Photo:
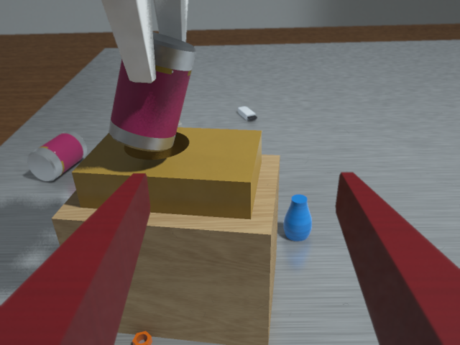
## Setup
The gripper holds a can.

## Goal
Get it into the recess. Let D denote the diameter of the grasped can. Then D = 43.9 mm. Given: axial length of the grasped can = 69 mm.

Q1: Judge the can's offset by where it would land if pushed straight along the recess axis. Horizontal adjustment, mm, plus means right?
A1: 11 mm
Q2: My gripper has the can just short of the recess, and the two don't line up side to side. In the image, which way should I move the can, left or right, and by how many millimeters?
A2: Right, 11 mm
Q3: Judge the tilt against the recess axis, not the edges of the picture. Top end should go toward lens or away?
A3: toward
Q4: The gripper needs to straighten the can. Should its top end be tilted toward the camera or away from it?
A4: toward
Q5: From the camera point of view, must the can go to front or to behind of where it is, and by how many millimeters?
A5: To behind, 22 mm
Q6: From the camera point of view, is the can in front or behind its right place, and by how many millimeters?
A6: In front, 22 mm
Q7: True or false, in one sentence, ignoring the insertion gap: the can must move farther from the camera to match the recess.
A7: True, it must move farther from the camera.
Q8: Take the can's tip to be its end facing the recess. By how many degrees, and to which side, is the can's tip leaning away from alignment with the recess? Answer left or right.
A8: 19 degrees, left
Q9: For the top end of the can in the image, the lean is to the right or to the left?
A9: right
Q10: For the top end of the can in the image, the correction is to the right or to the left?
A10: left
